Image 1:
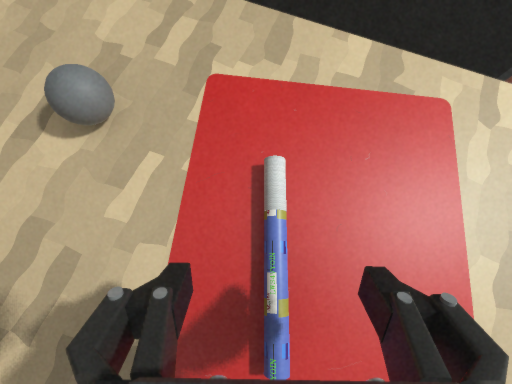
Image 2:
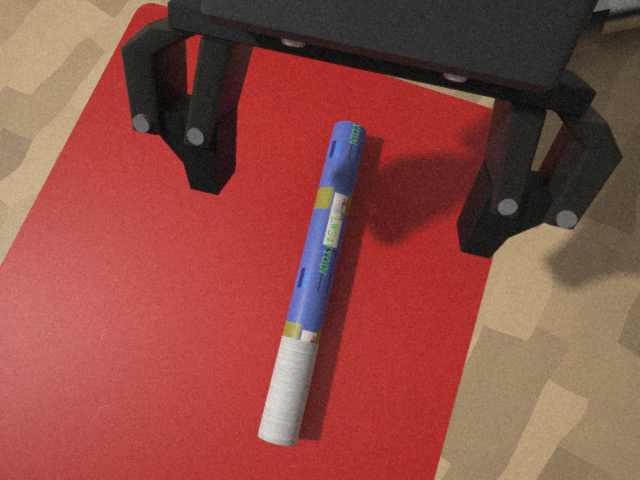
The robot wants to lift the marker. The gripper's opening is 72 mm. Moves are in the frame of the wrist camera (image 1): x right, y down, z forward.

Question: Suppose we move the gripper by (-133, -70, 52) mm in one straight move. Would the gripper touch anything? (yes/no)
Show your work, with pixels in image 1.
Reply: Path of the gripper's tip: (276, 279) to (62, 140)
Height above the table: 70 mm to 37 mm
Nothing is in the way.
Answer: no

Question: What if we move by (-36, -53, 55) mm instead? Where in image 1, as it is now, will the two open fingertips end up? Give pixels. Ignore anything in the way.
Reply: (159, 166) and (269, 168)

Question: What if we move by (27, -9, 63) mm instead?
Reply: (256, 232) and (361, 234)

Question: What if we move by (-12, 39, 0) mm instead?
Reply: (162, 370) and (332, 373)

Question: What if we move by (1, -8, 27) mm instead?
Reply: (206, 244) and (341, 247)
